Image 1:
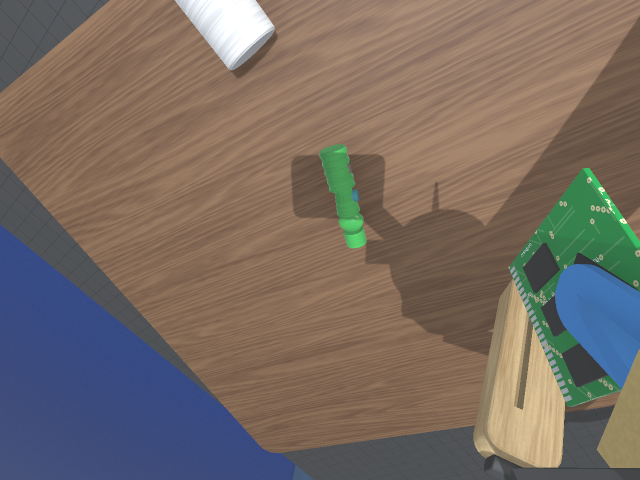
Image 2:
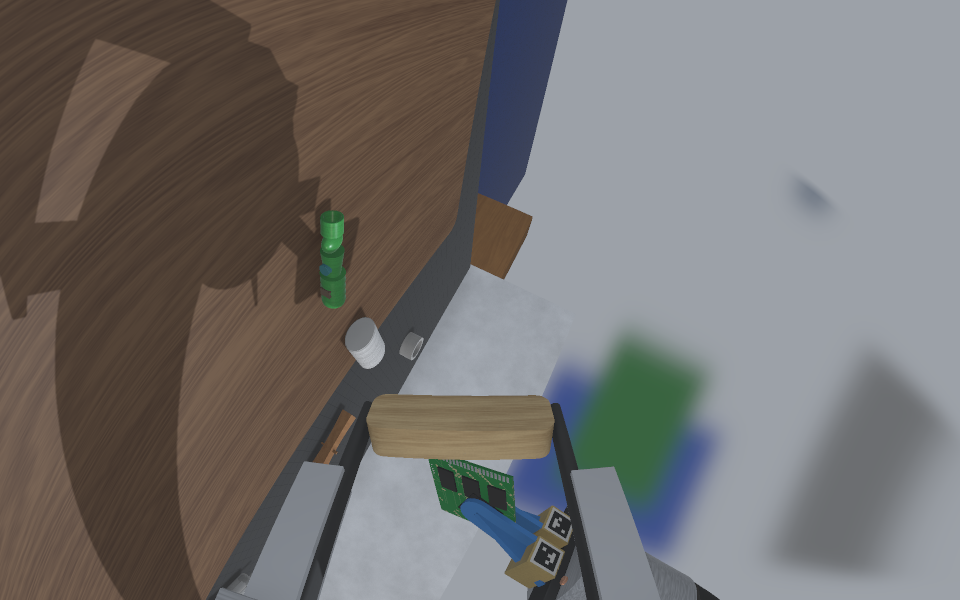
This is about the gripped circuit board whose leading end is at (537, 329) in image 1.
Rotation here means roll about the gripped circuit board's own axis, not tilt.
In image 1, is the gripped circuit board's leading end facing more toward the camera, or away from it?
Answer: Away

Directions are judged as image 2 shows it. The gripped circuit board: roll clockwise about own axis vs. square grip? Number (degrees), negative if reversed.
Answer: +5
